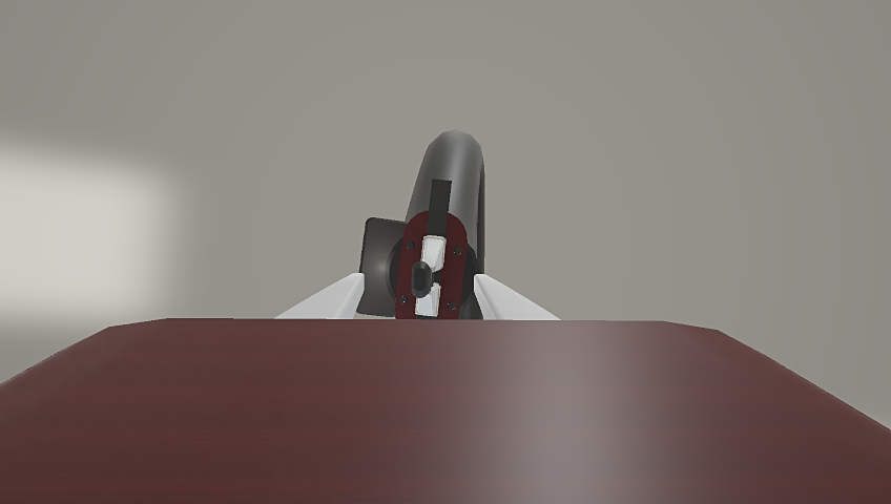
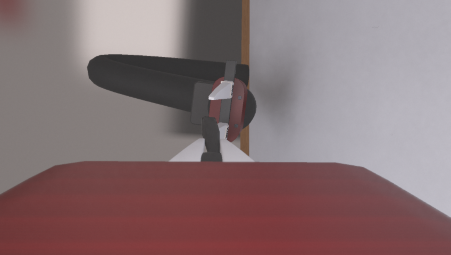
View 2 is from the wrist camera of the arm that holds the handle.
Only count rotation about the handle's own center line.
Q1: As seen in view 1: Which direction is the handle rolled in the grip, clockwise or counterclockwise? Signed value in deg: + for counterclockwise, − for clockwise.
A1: +4.5
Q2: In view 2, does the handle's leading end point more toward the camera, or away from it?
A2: Away
